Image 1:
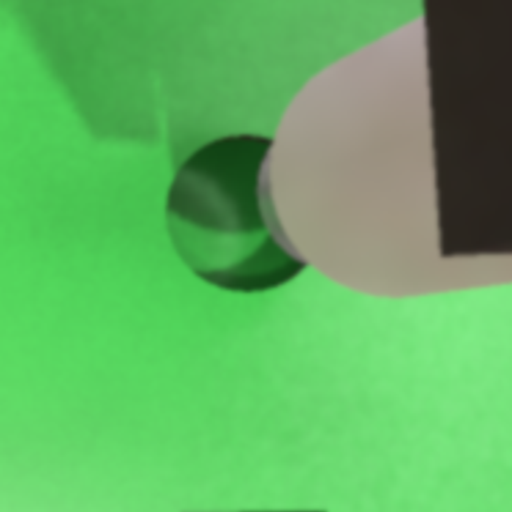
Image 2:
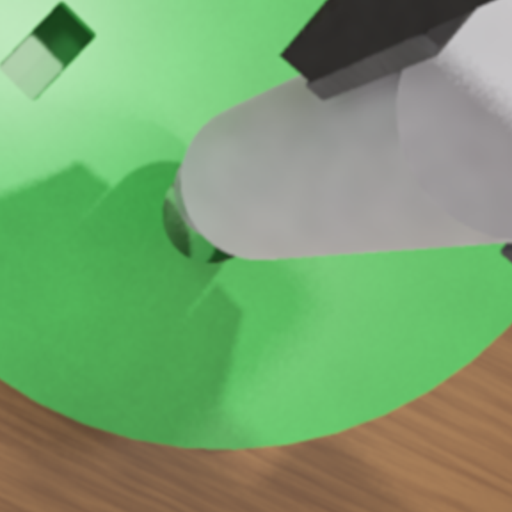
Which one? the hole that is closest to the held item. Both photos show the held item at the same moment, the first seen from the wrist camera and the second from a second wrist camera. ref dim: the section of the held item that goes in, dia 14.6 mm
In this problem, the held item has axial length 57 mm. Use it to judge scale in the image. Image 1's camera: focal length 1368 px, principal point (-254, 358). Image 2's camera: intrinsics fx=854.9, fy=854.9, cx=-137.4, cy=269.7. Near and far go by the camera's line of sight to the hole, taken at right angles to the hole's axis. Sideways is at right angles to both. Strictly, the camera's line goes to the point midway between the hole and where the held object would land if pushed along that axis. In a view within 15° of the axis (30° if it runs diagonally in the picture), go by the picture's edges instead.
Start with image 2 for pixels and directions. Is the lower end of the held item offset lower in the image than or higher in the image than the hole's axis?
Higher
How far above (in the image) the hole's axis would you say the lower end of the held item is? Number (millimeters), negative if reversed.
3.3
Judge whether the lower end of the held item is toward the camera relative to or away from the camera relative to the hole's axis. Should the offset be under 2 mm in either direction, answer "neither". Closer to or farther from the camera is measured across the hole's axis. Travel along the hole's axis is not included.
Toward
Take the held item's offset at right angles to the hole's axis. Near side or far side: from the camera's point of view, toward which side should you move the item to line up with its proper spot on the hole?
Far side
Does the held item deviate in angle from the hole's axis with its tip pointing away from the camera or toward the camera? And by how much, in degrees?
Away, 1 deg
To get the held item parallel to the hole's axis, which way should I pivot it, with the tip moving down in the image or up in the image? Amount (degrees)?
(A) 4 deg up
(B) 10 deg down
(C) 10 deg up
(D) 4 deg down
A
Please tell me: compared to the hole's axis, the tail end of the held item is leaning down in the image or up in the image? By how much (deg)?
Up, 4 deg
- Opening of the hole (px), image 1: (246, 213)
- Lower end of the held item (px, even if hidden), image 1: (333, 192)
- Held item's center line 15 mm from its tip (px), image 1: (415, 166)
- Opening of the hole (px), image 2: (211, 213)
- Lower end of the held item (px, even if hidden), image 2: (221, 191)
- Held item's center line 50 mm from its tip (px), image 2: (465, 126)
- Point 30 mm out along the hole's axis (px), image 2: (318, 206)
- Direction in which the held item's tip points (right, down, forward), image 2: [-0.02, 0.02, 1.00]
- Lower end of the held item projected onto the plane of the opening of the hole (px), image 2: (190, 194)
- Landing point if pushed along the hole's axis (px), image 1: (291, 210)
